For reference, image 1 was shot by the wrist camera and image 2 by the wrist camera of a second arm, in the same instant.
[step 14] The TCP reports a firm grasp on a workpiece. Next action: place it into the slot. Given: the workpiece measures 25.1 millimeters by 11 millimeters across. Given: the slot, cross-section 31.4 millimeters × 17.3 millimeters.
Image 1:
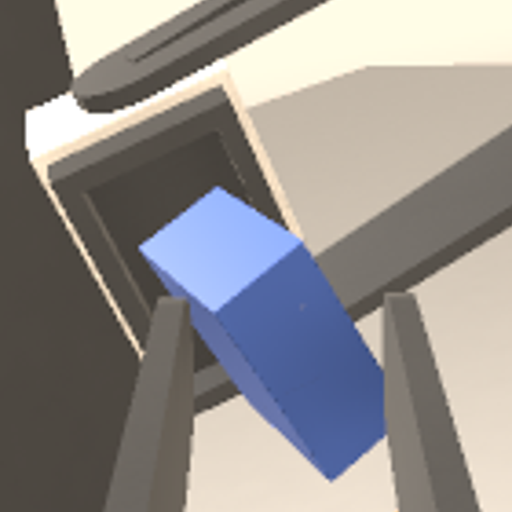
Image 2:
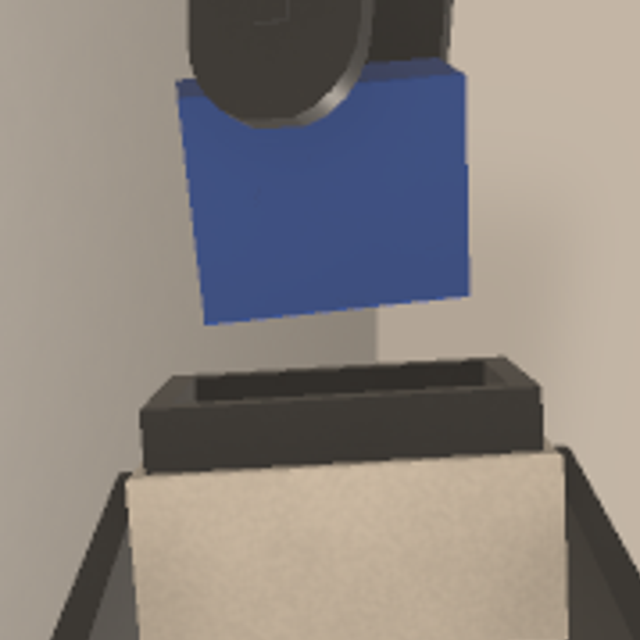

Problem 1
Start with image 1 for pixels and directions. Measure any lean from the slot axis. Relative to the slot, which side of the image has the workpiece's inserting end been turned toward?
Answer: Left

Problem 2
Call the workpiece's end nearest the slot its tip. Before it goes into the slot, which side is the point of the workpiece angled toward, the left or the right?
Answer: It's angled toward the left.

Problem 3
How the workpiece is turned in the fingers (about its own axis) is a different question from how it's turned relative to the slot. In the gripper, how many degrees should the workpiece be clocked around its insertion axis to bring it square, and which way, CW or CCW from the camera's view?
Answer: 30° CW

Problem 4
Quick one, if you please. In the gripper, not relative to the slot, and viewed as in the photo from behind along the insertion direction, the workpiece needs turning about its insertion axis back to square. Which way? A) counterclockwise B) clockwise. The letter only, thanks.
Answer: B

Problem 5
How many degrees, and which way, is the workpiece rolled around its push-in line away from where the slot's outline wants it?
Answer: 7° counterclockwise.

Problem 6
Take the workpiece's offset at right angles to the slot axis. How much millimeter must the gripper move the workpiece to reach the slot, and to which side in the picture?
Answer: 1.9 mm to the left

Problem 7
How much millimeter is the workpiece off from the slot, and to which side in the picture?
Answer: 1.9 mm to the right

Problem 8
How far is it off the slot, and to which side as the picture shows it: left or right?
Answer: 1.9 mm to the right
